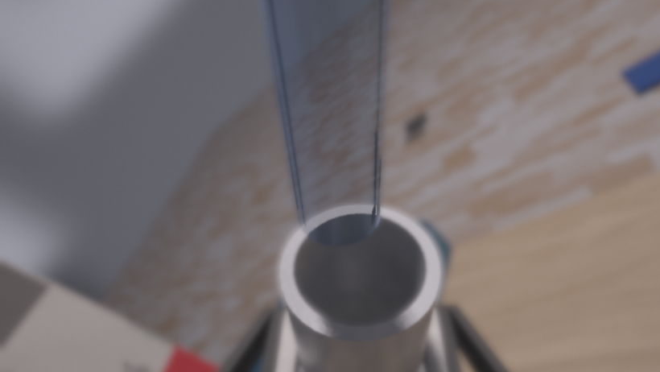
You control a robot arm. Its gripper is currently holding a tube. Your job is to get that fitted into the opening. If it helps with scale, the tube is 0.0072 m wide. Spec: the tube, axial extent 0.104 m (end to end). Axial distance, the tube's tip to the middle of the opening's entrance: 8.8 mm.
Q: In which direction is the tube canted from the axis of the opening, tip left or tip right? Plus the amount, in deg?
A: 0 deg

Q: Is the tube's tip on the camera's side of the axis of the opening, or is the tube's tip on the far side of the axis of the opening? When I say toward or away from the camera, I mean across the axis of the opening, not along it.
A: camera's side
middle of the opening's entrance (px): (359, 263)
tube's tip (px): (339, 212)
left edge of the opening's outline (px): (293, 266)
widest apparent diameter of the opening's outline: 134 px
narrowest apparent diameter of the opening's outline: 111 px
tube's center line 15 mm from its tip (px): (329, 49)
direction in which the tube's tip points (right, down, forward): [0.00, 0.72, 0.70]
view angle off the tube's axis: 42 deg
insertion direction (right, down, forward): [0.01, 0.72, 0.69]
